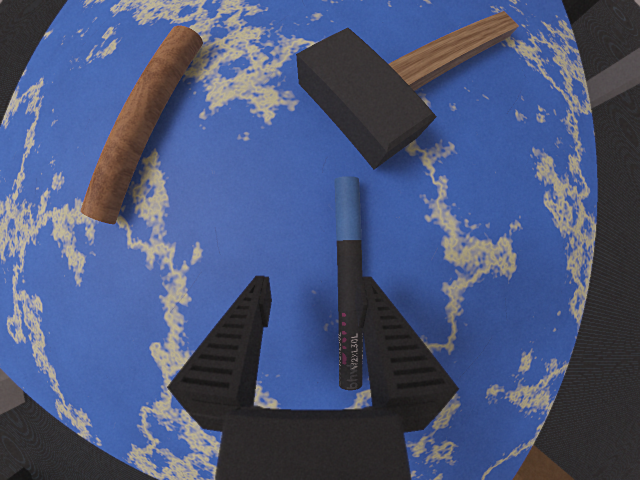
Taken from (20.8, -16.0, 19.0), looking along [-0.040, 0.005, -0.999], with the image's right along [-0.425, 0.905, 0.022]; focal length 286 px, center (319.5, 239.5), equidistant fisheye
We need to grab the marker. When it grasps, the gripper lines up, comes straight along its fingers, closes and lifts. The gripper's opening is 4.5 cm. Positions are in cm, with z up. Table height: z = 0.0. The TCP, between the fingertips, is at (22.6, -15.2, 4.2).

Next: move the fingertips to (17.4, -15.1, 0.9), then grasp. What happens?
It's held firmly, and lifts cleanly.

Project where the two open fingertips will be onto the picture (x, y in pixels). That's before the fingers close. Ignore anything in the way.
(313, 207) and (382, 208)

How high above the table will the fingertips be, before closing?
0.9 cm
